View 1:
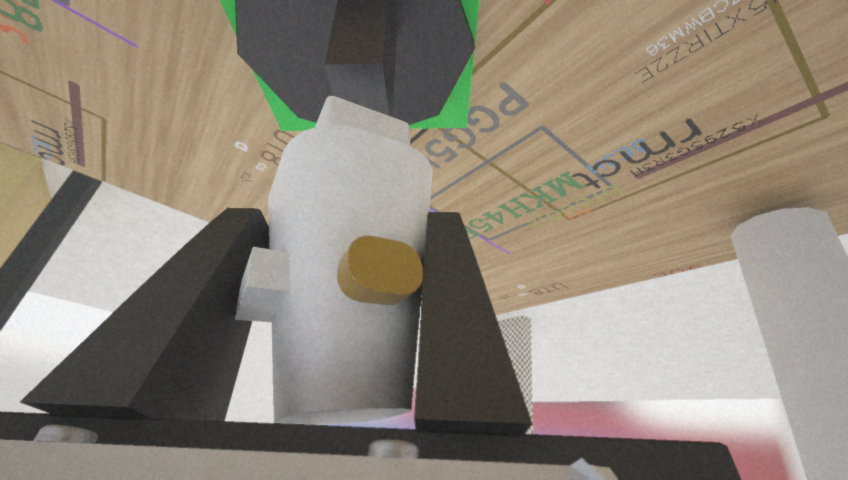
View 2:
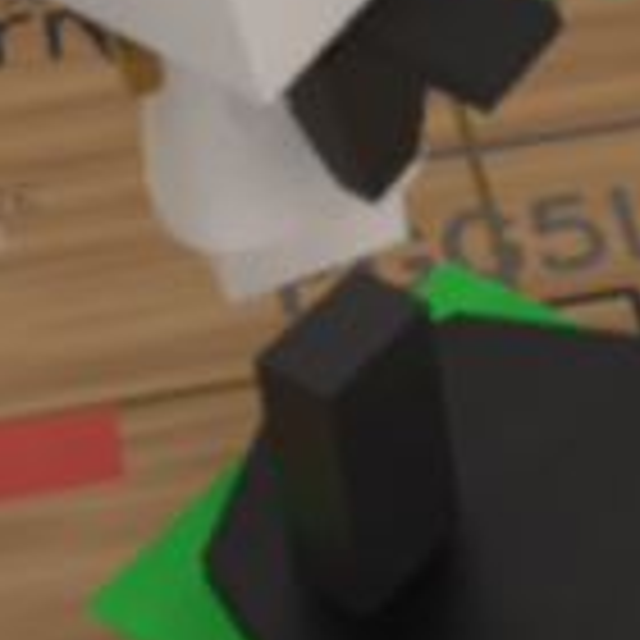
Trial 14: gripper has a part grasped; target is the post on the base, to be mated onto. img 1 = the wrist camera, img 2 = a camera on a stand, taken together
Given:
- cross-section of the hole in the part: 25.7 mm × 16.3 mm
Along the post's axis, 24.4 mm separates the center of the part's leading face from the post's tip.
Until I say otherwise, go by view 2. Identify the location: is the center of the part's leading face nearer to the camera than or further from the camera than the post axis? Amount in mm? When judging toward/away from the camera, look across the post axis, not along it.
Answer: nearer, 4 mm

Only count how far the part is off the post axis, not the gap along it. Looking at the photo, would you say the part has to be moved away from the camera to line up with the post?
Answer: Yes

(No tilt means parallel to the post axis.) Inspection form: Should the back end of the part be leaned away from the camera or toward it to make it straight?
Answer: The back end should be leaned 3.1° toward the camera.

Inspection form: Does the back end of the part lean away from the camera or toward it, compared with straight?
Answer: The back end leans 3.1° away from the camera.

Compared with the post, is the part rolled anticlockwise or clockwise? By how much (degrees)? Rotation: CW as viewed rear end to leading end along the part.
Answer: clockwise, 30.4 deg

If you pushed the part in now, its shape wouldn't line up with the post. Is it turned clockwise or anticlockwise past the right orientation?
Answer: It's turned clockwise past it.

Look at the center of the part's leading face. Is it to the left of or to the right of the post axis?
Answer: left

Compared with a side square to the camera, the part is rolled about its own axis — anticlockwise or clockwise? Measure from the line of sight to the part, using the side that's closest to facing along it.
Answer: anticlockwise

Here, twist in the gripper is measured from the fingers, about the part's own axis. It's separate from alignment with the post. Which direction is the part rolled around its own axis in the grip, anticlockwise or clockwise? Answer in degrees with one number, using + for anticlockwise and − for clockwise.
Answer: -30.5
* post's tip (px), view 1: (361, 101)
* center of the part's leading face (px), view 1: (349, 149)
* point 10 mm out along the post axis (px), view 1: (358, 125)
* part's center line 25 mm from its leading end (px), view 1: (347, 232)
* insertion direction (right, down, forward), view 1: [0.00, -0.87, 0.49]
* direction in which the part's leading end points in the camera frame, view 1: [-0.07, -0.87, 0.49]
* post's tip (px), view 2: (342, 329)
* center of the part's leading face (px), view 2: (301, 235)
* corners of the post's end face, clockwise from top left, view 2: (252, 358), (355, 264), (430, 301), (328, 398)
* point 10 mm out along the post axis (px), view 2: (334, 283)
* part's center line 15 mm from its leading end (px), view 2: (284, 159)
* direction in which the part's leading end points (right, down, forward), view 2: [0.15, 0.87, 0.47]
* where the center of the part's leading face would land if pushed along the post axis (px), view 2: (321, 350)
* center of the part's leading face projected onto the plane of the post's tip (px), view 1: (357, 86)

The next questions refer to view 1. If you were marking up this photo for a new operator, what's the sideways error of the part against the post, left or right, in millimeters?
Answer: Left, 1 mm

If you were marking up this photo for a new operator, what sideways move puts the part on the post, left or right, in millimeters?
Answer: Right, 1 mm

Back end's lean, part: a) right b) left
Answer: a

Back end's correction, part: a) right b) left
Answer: b
